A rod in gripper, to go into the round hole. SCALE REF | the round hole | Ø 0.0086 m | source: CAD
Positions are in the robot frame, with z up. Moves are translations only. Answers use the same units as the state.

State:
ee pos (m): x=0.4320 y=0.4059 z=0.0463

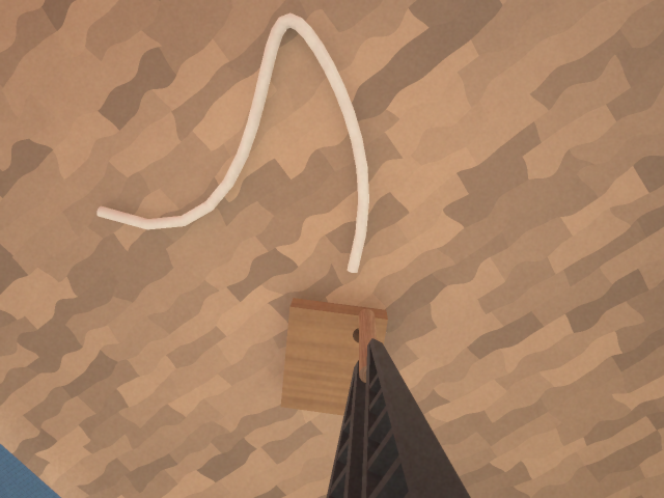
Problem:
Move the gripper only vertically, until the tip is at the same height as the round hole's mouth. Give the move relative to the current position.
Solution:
x=0.0000 y=0.0000 z=-0.0021
